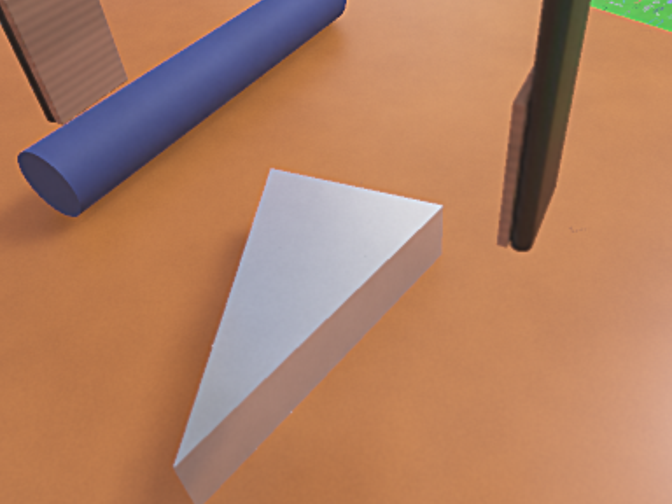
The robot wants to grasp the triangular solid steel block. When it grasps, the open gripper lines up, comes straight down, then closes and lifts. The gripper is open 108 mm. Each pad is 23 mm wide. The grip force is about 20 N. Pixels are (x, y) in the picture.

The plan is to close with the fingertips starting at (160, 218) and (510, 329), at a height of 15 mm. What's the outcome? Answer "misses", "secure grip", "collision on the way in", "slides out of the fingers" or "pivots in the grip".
secure grip
